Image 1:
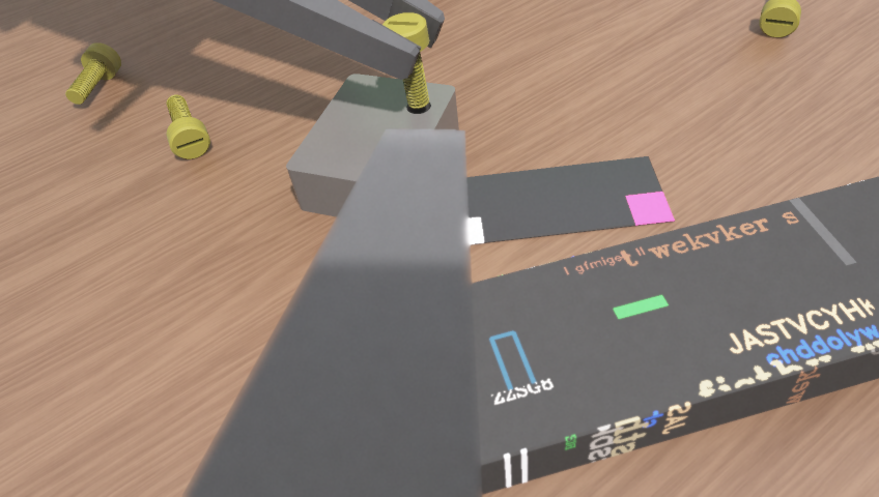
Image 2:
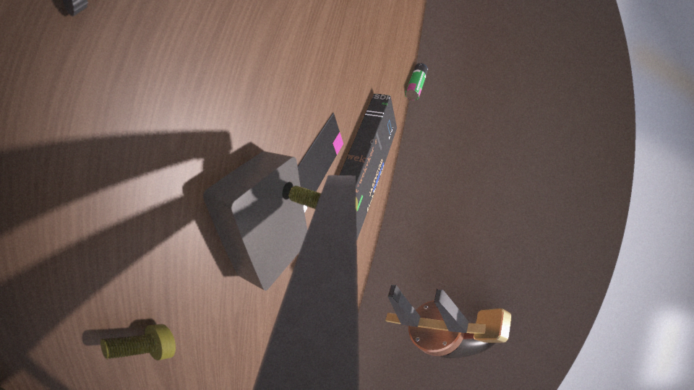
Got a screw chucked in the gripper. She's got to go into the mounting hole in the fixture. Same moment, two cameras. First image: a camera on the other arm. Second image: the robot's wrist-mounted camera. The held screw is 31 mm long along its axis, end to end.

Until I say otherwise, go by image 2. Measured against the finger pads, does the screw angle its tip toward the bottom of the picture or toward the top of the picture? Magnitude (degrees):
0 degrees
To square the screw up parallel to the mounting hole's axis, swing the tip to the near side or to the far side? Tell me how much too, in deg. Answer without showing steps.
near side, 3 degrees
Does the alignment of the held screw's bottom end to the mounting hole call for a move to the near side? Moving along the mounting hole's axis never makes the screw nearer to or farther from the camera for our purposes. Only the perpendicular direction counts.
yes
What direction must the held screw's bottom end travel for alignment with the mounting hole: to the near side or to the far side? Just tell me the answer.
near side
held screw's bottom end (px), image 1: (418, 102)
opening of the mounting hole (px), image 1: (418, 106)
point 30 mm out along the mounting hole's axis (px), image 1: (408, 32)
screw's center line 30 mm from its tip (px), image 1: (403, 26)
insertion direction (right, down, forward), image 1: [0.10, 0.67, 0.74]
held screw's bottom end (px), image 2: (293, 193)
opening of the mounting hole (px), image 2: (287, 190)
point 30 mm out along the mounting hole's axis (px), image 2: (343, 206)
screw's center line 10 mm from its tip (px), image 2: (310, 198)
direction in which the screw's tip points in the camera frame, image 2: [-0.87, -0.25, 0.42]
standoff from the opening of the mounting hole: 2.8 mm
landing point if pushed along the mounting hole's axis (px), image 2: (289, 191)
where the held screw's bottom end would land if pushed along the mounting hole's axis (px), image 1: (419, 108)
